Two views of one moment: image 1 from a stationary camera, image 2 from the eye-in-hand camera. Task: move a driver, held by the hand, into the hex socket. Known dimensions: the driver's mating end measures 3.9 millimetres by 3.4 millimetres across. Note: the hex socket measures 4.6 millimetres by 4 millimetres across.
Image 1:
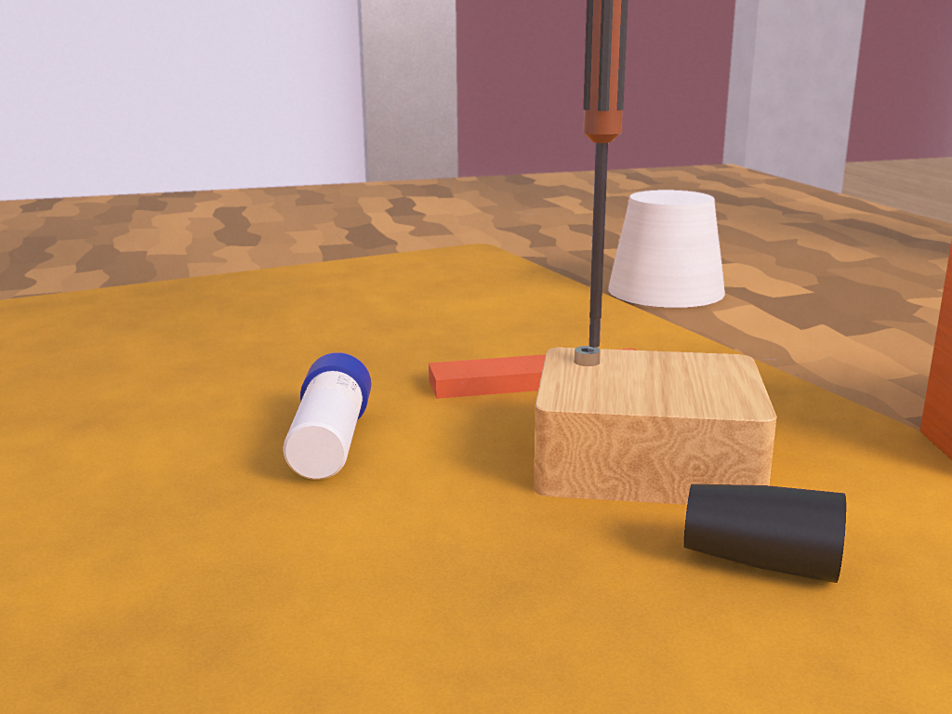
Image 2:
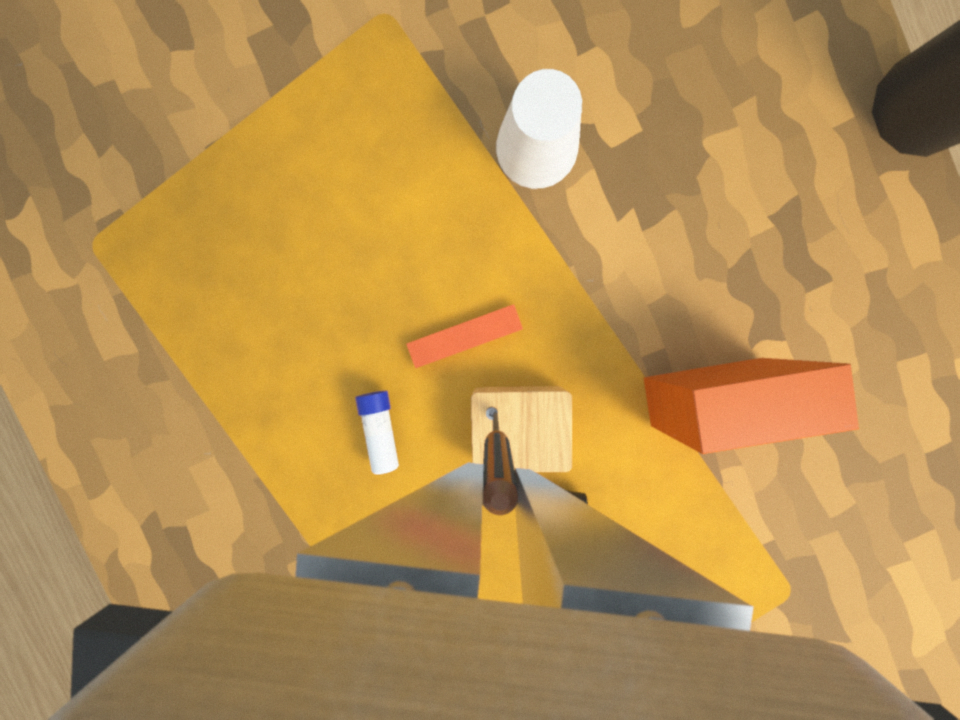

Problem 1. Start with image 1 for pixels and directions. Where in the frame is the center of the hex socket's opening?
[587, 349]
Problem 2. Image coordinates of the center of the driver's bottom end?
[594, 345]
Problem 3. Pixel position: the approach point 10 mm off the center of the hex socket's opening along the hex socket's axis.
[588, 321]
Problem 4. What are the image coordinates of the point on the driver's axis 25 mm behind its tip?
[597, 274]
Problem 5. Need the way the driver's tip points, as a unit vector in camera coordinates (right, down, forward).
[0.01, 0.94, 0.34]
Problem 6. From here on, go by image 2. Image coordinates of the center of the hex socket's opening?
[492, 413]
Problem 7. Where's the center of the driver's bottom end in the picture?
[495, 414]
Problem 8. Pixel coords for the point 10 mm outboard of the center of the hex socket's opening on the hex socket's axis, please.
[492, 416]
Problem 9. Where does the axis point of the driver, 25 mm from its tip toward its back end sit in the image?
[495, 422]
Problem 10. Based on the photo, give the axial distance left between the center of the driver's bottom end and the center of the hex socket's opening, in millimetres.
1.5
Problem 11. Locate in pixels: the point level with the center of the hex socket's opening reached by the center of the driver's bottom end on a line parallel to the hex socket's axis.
[495, 413]
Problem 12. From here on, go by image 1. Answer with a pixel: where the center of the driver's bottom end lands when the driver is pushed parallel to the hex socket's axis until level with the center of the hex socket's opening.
[594, 350]
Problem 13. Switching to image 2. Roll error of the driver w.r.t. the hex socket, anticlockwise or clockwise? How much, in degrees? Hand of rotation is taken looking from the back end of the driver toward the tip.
Hard to tell from this view: probably between 18 degrees clockwise and 24 degrees anticlockwise. A closer look or another angle would help.
